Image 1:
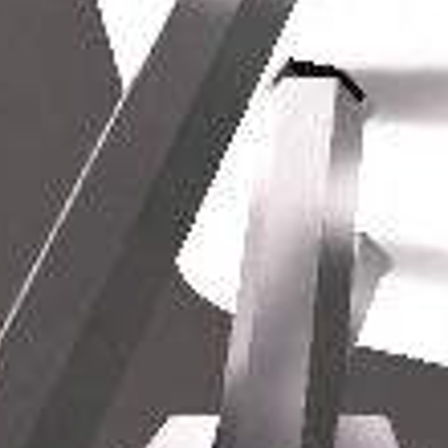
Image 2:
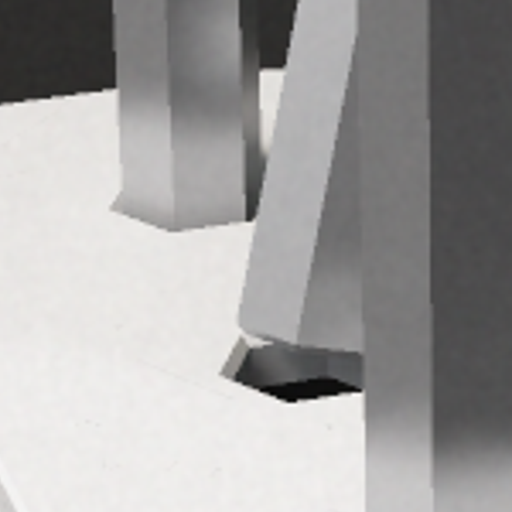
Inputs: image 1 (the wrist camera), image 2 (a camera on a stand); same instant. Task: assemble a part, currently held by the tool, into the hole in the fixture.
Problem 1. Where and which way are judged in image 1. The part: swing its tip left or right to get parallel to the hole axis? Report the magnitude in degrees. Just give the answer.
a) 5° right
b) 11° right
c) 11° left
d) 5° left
b
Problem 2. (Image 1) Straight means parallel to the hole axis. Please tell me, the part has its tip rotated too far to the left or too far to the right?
Too far to the left.
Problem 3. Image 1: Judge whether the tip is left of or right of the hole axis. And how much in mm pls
0.0 mm
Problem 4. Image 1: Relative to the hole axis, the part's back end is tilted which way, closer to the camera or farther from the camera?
Closer
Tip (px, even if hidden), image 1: (314, 107)
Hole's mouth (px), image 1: (318, 96)
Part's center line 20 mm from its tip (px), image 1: (296, 268)
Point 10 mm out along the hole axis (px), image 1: (281, 182)
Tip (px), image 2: (309, 341)
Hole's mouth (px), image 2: (309, 361)
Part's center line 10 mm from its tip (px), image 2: (342, 174)
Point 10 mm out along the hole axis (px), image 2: (305, 203)
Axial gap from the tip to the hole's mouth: 1.3 mm
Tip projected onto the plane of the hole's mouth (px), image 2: (309, 361)
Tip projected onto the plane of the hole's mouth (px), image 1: (318, 96)
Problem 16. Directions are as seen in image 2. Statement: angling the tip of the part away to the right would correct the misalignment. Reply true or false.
true
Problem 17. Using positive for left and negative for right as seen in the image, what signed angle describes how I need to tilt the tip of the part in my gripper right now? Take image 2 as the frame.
-12°
